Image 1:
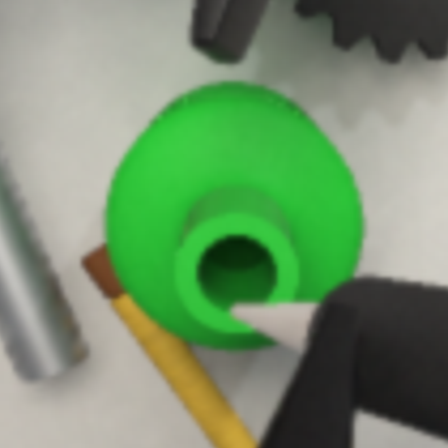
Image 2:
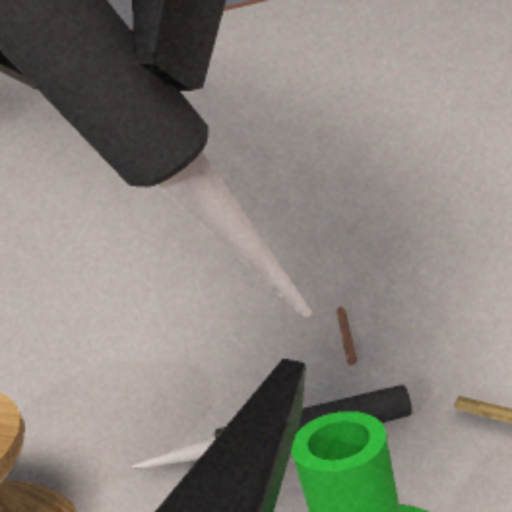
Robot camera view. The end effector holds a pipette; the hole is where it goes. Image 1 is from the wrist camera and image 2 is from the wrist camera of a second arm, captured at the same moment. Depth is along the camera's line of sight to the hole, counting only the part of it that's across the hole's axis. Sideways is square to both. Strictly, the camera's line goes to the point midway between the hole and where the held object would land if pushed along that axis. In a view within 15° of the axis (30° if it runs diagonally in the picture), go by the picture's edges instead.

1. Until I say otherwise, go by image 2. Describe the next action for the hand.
Tilt the pipette's back end 24.7° right and 2.3° away from the camera, pivoting on its tip. Then push it straight in.
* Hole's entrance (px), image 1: (237, 274)
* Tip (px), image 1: (237, 311)
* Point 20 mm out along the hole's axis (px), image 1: (237, 307)
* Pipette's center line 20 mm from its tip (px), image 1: (317, 330)
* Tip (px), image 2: (307, 314)
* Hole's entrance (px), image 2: (338, 440)
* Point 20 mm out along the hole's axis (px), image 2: (316, 347)
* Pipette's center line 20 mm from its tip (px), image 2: (219, 213)
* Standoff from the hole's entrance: 27 mm
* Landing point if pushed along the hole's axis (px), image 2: (339, 444)
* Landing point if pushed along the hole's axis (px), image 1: (236, 265)

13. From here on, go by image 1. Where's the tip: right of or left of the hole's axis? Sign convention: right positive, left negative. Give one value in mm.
0
